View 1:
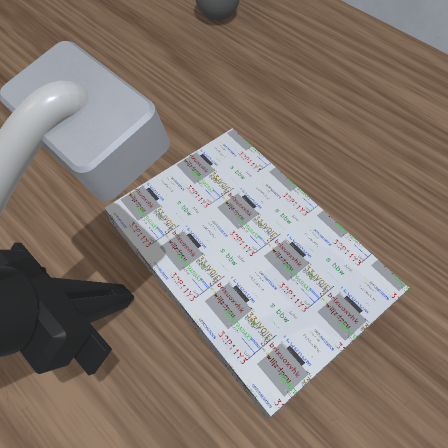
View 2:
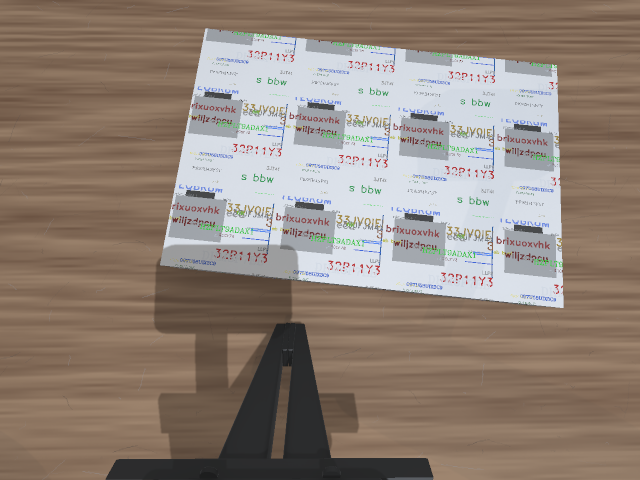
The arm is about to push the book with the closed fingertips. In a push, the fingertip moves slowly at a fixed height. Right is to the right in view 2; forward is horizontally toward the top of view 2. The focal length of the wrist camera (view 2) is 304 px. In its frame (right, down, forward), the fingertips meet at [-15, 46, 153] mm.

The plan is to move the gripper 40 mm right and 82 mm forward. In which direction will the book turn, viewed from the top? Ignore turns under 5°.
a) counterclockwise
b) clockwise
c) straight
c

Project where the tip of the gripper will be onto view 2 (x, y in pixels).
[366, 175]

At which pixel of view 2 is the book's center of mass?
[368, 166]

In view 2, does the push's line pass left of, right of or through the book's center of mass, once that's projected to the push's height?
Through it
